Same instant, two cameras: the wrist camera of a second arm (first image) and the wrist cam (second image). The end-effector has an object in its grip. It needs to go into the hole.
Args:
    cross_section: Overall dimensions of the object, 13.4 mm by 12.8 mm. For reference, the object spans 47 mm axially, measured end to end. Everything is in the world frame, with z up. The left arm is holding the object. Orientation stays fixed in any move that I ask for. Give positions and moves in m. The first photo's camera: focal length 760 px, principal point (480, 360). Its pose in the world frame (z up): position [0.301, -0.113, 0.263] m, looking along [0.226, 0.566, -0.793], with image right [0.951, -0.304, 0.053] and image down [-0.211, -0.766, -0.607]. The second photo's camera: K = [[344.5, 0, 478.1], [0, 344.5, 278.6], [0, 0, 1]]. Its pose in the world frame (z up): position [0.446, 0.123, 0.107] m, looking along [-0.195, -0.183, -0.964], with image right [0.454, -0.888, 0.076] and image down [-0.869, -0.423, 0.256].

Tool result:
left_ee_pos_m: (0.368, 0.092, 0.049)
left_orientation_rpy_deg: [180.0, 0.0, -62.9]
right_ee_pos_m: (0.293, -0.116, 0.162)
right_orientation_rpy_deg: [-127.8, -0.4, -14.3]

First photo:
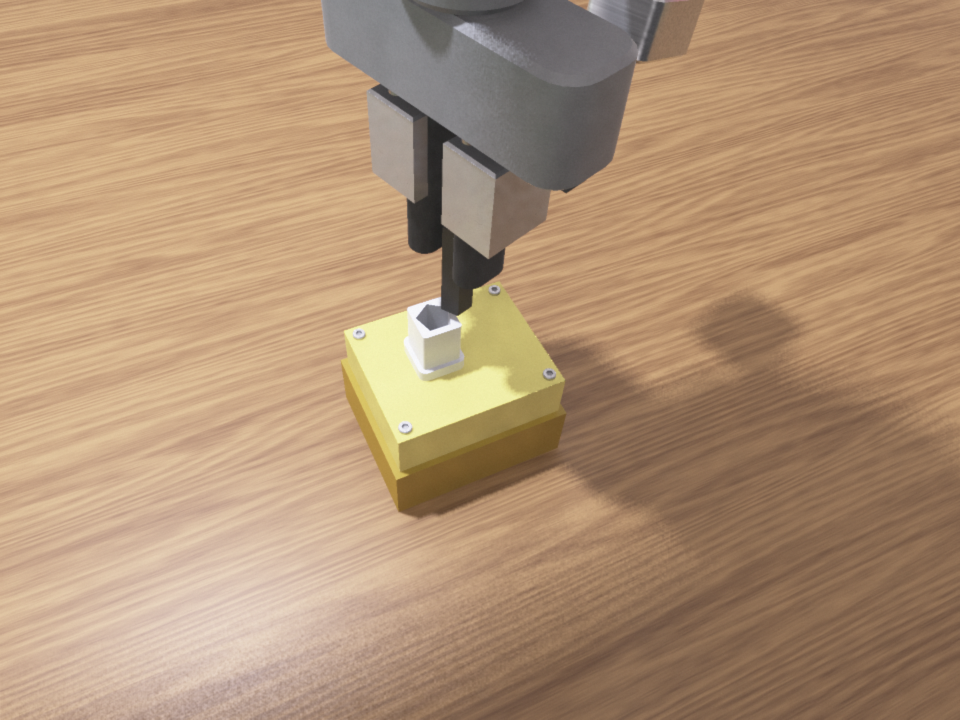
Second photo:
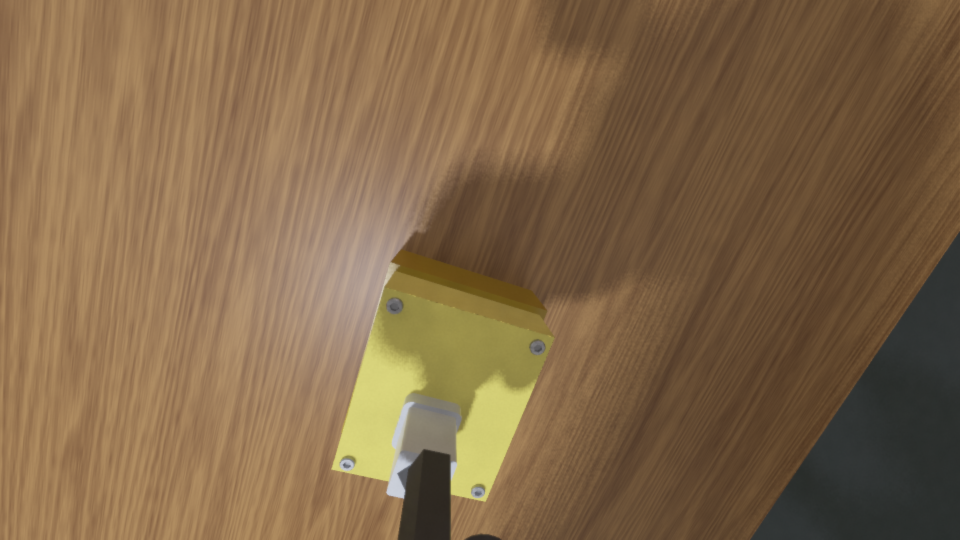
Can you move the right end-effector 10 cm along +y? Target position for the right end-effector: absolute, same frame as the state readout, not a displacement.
(0.293, -0.016, 0.162)
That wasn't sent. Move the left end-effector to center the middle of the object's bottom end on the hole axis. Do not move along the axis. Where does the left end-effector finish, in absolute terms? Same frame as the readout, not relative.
(0.358, 0.091, 0.049)
